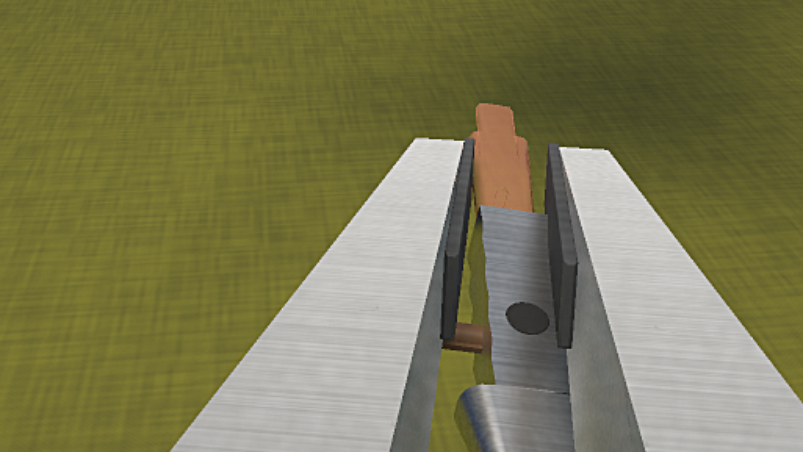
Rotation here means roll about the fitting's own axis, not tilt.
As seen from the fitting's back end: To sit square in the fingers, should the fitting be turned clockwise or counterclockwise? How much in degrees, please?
counterclockwise, 9°
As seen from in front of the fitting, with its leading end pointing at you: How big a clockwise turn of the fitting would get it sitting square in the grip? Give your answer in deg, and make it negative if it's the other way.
9
